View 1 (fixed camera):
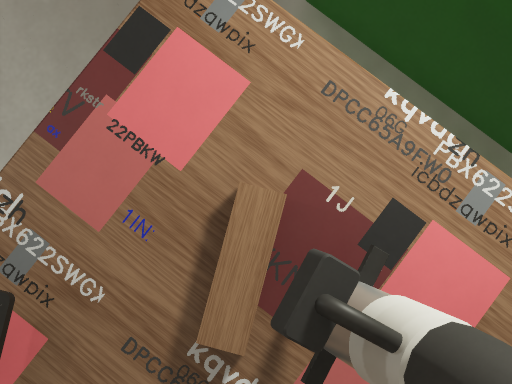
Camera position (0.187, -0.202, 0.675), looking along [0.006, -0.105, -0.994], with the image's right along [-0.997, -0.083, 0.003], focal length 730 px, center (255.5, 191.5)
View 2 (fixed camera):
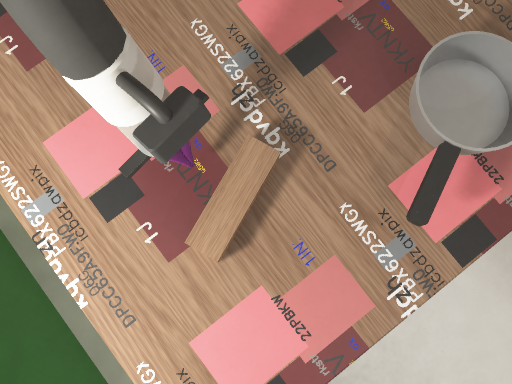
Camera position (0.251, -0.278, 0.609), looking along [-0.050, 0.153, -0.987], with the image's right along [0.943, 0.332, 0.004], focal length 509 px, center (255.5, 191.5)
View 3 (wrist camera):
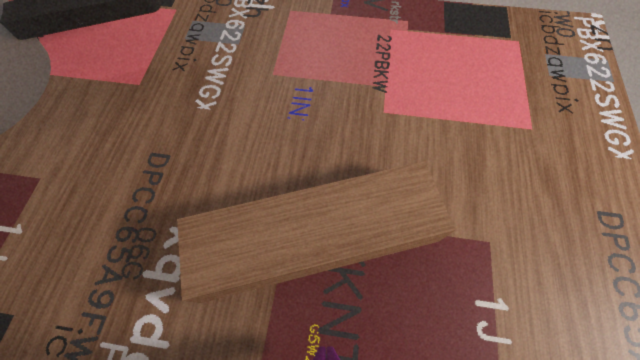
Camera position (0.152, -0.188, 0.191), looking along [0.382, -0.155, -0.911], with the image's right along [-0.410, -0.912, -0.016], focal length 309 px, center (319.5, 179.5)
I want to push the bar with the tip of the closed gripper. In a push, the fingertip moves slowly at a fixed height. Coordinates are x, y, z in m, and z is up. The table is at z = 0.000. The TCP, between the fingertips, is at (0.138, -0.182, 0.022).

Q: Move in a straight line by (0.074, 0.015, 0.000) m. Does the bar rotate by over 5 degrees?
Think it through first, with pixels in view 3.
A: The push goes from (326, 354) to (246, 229).
In view 3, it goes mostly up.
The center of mass is at (315, 230). Projected to the push's height, it's at (314, 226).
The push's line passes left of the center of mass.
Pushing up, left of the center of mass, turns it clockwise.
Answer: Yes

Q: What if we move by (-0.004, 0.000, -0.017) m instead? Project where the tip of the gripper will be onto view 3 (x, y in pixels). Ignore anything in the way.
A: (329, 358)

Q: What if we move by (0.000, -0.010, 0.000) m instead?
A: (344, 344)

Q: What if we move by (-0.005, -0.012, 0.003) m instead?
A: (352, 354)

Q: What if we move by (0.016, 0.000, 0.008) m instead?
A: (312, 321)
